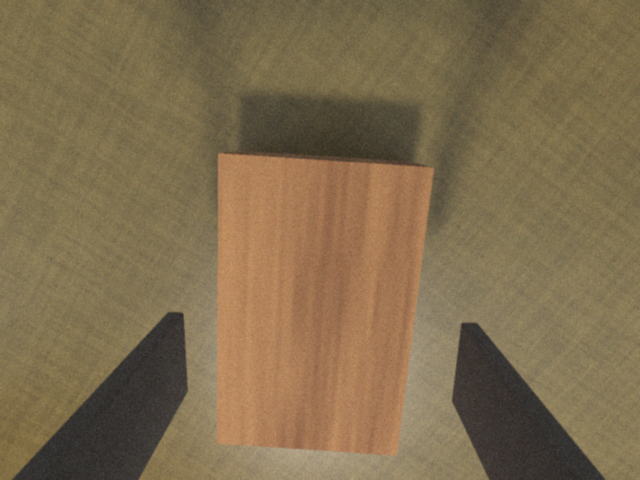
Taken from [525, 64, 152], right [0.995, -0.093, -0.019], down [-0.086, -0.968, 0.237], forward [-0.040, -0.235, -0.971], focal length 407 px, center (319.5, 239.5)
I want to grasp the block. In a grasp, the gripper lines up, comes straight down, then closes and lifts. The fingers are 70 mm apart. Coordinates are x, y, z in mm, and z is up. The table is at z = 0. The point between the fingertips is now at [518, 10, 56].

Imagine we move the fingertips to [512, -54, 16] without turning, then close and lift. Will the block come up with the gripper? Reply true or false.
false

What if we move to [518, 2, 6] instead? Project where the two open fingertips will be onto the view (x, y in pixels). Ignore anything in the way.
[234, 305] and [415, 311]
